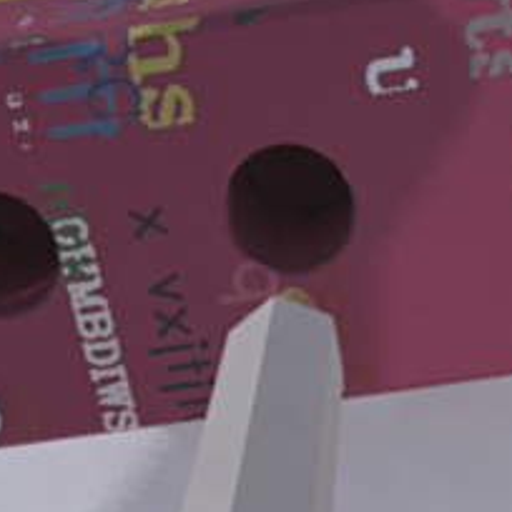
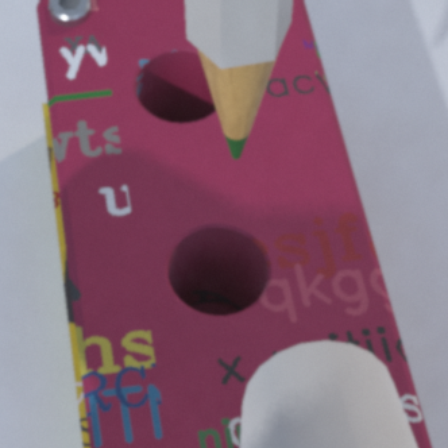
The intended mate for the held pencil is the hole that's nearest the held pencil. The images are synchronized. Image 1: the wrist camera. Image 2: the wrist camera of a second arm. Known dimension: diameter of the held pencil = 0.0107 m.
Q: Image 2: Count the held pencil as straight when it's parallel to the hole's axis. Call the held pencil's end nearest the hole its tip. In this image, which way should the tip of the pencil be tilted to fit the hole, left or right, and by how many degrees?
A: Left, 4 degrees
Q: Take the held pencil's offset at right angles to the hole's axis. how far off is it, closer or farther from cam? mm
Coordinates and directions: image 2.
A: farther, 2.5 mm
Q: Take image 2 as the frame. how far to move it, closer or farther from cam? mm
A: closer, 2.5 mm
